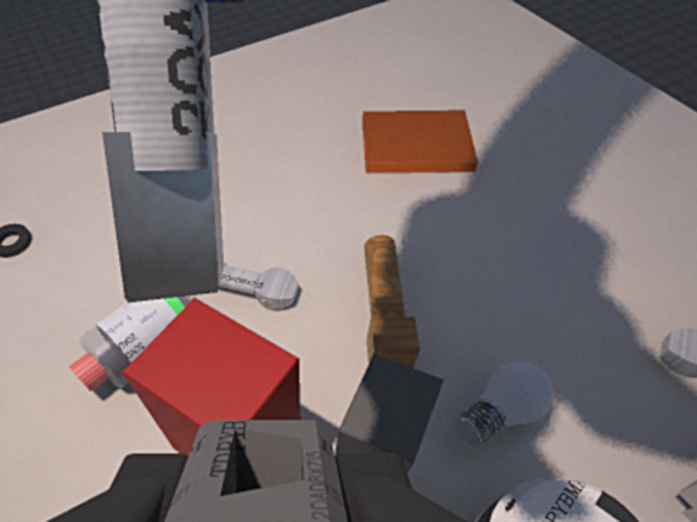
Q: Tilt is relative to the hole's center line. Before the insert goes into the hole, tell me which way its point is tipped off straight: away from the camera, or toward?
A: Away
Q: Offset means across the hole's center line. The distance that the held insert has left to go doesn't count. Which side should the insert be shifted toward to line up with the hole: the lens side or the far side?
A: the lens side
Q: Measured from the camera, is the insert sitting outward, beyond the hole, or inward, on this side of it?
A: Outward
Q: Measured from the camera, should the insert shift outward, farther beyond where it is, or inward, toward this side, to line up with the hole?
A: Inward
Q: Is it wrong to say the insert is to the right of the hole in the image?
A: Yes
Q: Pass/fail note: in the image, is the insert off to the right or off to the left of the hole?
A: Off to the left
